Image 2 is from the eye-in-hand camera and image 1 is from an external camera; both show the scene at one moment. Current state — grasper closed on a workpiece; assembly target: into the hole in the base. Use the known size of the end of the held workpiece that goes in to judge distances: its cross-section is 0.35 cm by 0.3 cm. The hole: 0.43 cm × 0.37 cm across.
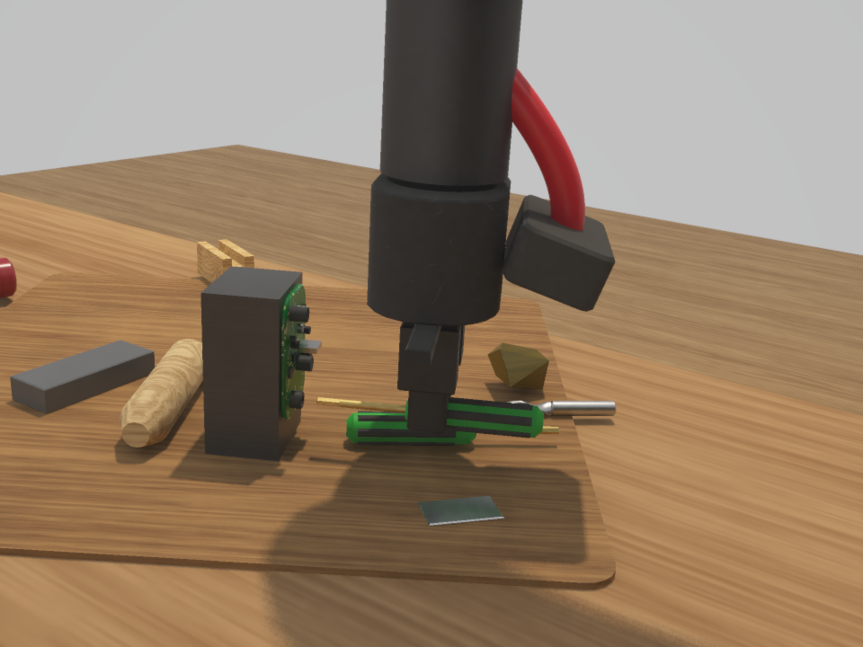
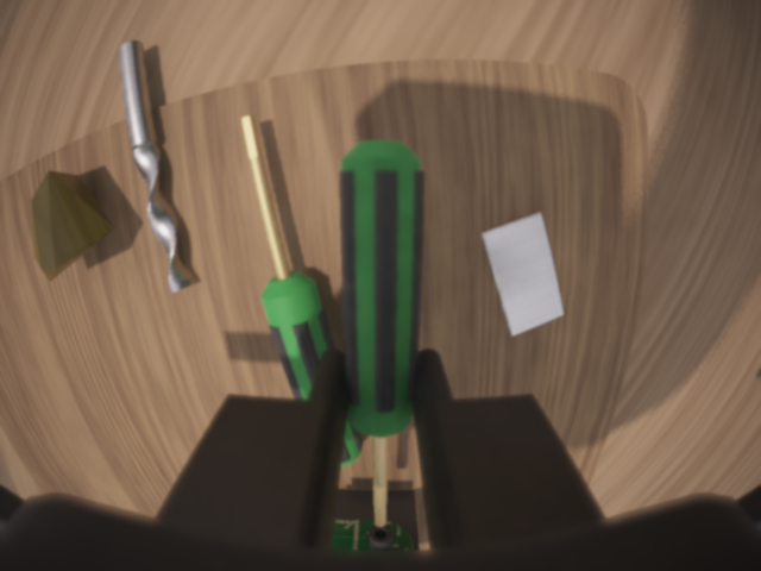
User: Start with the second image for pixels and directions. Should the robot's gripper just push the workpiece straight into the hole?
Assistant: Yes. It's lined up and straight, so guide it straight in.

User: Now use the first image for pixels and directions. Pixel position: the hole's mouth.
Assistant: (302,400)

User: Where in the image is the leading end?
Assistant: (317,400)

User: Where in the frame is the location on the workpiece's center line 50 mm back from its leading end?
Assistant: (430,411)

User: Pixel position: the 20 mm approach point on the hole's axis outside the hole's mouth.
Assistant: (347,404)

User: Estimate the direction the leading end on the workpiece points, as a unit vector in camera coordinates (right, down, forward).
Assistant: [-0.99, -0.09, 0.09]

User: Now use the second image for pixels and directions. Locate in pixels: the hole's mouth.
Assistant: (380,533)

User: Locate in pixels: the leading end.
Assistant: (380,523)

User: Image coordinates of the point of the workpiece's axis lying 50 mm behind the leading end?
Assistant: (380,388)

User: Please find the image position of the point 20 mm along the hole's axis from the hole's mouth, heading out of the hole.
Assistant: (381,496)

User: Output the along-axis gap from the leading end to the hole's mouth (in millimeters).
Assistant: 6.7 mm

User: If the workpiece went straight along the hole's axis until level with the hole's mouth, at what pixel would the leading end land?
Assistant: (380,534)

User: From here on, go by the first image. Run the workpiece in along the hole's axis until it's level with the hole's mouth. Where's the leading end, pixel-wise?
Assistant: (302,399)
